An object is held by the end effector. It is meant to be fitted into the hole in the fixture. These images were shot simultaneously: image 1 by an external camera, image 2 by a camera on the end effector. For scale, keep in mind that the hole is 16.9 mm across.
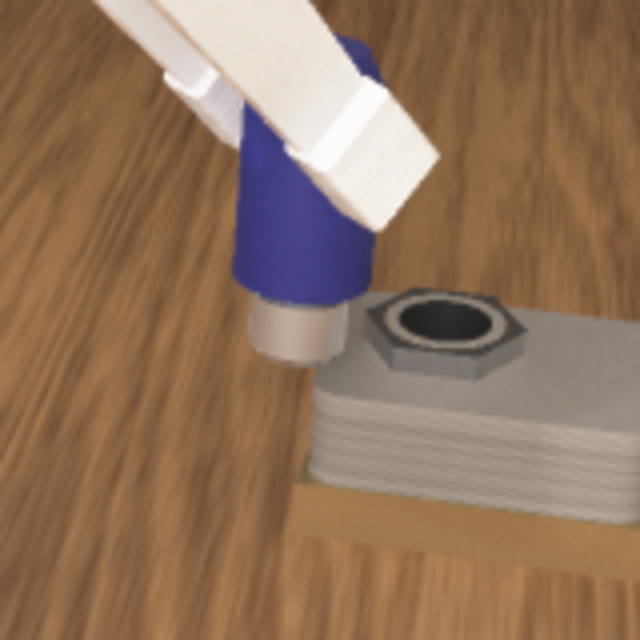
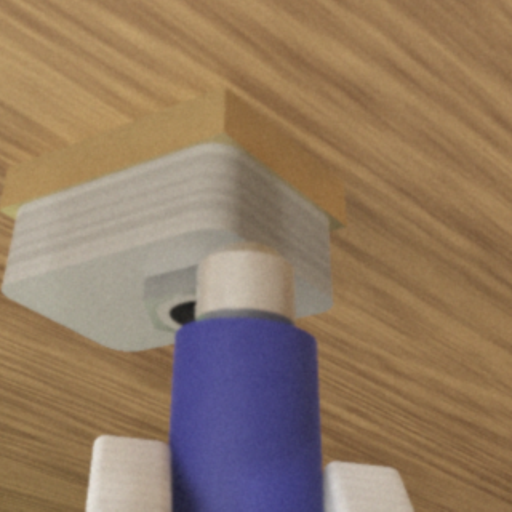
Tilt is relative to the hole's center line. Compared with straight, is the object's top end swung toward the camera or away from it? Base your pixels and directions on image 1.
The top end is swung away from the camera.
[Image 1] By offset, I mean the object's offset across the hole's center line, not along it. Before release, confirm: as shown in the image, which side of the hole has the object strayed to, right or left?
Left
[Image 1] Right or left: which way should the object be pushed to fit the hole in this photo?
It should be pushed to the right.
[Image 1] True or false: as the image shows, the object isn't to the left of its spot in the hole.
False
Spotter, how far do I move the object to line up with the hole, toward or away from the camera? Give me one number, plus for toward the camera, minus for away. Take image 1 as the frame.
-17.6 mm
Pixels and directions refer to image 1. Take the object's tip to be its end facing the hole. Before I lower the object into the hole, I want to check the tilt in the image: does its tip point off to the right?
No
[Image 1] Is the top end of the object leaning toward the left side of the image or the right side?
Right side
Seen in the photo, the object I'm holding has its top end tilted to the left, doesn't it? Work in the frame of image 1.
No
